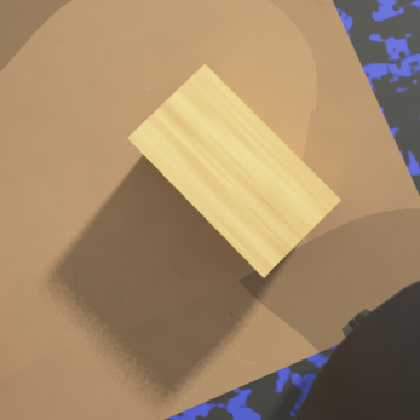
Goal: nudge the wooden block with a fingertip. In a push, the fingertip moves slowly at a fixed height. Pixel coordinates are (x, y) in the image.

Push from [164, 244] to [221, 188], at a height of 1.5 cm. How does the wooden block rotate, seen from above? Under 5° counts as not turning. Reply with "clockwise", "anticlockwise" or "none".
none
